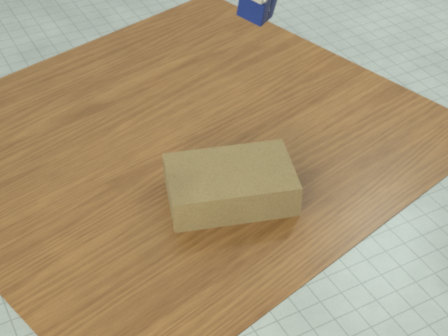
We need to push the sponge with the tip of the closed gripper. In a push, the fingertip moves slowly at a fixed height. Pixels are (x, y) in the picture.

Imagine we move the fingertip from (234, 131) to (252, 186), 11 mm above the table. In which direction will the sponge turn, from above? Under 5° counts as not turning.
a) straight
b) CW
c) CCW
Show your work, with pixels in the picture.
In the picture, it goes mostly down.
The center of mass is at (230, 184).
The push's line passes right of the center of mass.
Pushing down, right of the center of mass, turns it clockwise.
Answer: b
